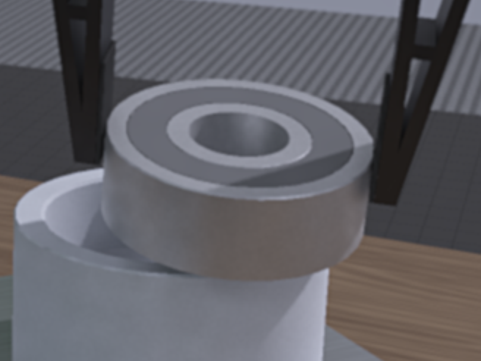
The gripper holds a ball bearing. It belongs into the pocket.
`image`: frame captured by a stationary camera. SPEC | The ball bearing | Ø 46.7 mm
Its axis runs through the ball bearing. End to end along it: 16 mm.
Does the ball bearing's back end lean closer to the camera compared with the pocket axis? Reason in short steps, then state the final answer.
If it were straight, the ball bearing would be seen about 70° from end-on
It's seen about 61° from end-on
Its back end leans 70 - 61 = 9° closer to the camera, so its leading end points farther from the camera
So: Yes

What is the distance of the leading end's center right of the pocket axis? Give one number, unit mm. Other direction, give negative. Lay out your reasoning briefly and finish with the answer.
Leading end at [230, 211], pocket at [170, 214]
Gap along the axis ≈ 4.9 mm
Pushed straight in, it lands at [229, 237]
Its miss has a component of 59.8 px right
Scale that way ≈ 5.48 px/mm
Offset = 59.8 / 5.48 = 10.9 mm
So: 10.9

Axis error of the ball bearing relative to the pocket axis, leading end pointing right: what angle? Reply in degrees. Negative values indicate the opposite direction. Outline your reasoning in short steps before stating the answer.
Leading end at [230, 211]
10 mm back along its center line: [235, 162]
If it were straight, that would be at [233, 159]
The difference has a component of 2.2 px right
At about 5.7 px/mm, that's 2.2 / 5.7 = 0.4 mm
Its back end leans asin(0.4 / 10) = 2° that way, so its leading end points left
So: -2

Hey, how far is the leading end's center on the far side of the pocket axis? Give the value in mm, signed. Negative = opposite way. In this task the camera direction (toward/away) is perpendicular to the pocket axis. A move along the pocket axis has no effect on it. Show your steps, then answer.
Leading end at [230, 211], pocket at [170, 214]
Gap along the axis ≈ 4.9 mm
Pushed straight in, it lands at [229, 237]
Its miss has a component of 18.9 px closer to the camera
Scale that way ≈ 1.91 px/mm
Offset = 18.9 / 1.91 = 9.9 mm
So: -9.9

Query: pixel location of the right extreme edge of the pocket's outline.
[299, 222]

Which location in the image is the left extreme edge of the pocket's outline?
[45, 207]

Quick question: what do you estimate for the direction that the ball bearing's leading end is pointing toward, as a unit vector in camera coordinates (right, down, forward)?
[-0.02, 0.91, 0.42]

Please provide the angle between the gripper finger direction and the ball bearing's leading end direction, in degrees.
0°

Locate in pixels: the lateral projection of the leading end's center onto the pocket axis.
[171, 190]
